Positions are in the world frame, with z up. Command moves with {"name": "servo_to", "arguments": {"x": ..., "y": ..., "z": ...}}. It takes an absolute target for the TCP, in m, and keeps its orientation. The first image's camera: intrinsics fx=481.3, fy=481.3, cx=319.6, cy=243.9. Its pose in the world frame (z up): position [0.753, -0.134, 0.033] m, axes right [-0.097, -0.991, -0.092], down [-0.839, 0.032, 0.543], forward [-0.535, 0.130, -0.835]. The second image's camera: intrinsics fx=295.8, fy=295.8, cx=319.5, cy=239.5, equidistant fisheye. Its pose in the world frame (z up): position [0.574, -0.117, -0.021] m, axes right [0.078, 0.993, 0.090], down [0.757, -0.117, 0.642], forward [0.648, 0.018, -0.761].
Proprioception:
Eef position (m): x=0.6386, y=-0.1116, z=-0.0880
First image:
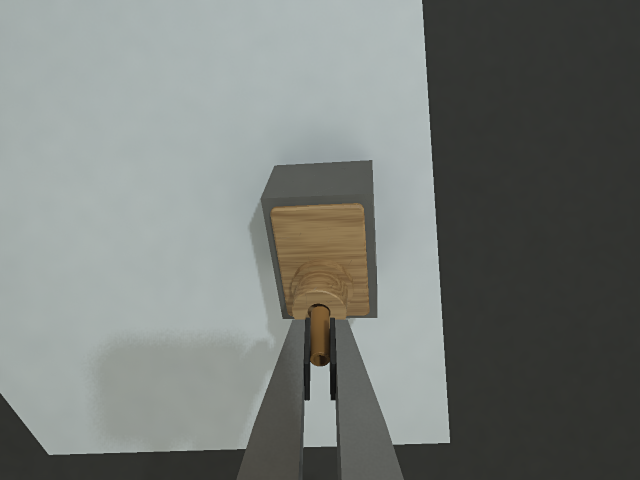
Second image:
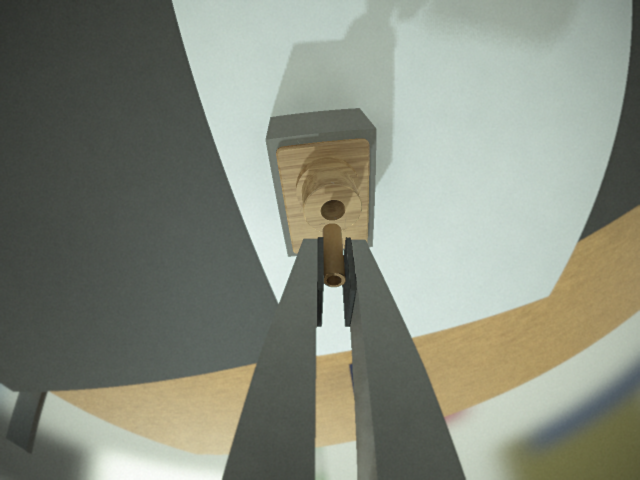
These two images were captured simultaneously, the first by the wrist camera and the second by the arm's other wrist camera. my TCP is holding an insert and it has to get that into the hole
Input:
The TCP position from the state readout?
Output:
x=0.6386, y=-0.1116, z=-0.0880
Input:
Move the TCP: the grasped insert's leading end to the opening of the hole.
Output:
{"name": "servo_to", "arguments": {"x": 0.6340, "y": -0.1103, "z": -0.0937}}
